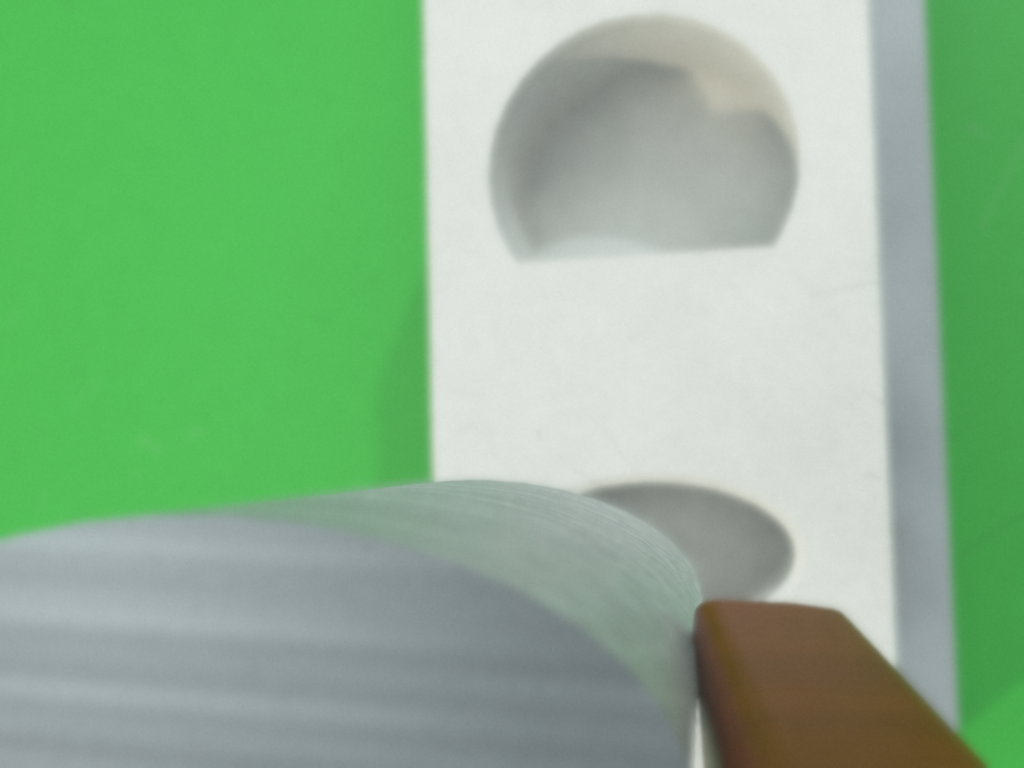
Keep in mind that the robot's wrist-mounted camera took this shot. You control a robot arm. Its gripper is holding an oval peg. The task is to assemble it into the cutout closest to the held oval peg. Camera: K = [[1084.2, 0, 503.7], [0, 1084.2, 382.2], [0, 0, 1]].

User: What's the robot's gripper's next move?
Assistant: Swing the oval peg's rear end 3.3° to the left, pivoting on its leading end. Twist it 3.2° anticlockwise, as seen from its rear end. Shift the oval peg 6.6 mm to the right and 2.2 mm toward the bottom of the picture. Then guide it straight in.
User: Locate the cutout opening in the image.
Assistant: (650, 554)
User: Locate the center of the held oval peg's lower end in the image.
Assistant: (485, 588)
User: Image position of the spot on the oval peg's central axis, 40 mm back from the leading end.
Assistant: (253, 732)
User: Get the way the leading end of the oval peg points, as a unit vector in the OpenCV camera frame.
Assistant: [0.19, 0.06, 0.98]
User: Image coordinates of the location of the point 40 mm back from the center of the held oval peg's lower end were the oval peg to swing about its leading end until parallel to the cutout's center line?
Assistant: (194, 739)
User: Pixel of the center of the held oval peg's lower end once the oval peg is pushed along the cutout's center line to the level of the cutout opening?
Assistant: (591, 533)
